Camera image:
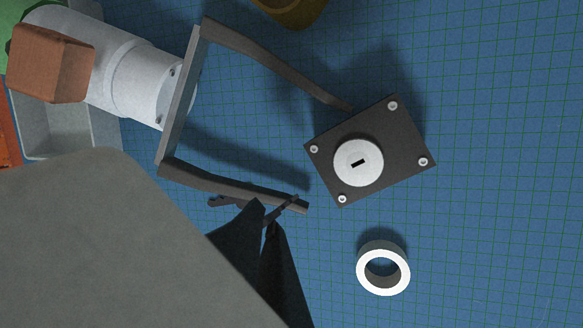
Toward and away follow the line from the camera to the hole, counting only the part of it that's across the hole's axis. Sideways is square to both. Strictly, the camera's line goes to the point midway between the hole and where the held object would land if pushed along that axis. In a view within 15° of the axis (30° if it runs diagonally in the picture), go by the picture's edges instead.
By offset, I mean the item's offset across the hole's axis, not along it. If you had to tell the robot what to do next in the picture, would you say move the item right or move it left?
I'd say move it right.
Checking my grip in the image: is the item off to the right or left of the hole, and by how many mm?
Left, 23.1 mm
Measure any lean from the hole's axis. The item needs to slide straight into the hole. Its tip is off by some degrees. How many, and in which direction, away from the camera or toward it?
12 degrees, toward the camera.
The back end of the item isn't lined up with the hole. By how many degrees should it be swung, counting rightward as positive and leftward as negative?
+12°
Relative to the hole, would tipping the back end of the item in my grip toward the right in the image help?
Yes
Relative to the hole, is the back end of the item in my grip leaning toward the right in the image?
No
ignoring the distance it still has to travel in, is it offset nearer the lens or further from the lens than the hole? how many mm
further from the lens, 36.5 mm
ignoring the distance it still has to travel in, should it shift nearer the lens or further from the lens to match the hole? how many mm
nearer the lens, 36.5 mm
